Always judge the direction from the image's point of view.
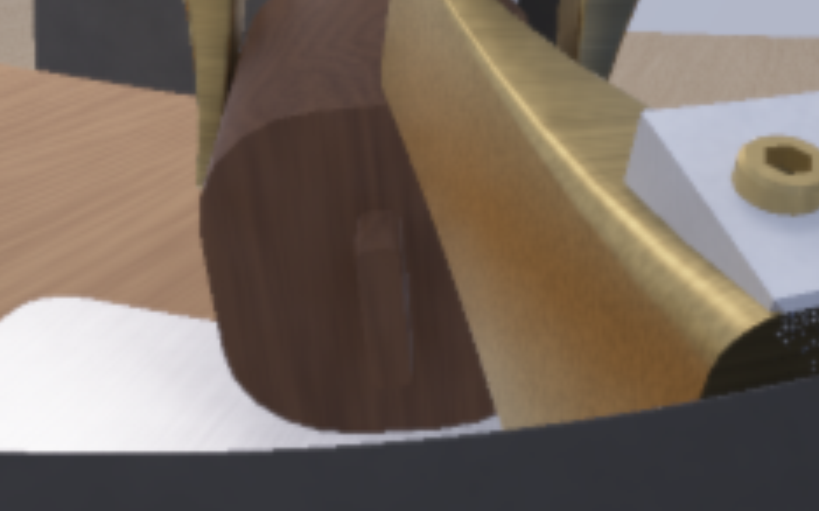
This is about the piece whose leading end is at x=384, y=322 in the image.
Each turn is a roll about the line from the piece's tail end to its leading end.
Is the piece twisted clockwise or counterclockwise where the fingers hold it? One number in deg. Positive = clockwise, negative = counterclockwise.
-11
